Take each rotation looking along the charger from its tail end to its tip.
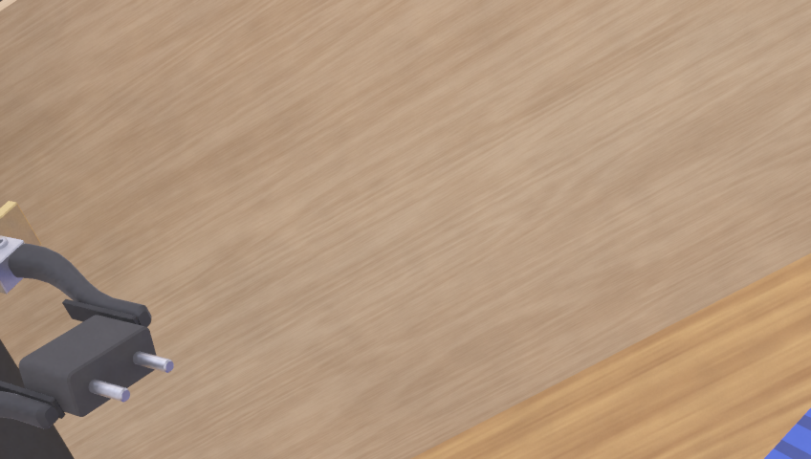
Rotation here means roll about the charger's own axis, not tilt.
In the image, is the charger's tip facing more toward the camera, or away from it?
Toward

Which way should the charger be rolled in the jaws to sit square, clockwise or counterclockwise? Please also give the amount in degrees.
Clockwise, 14.9 degrees
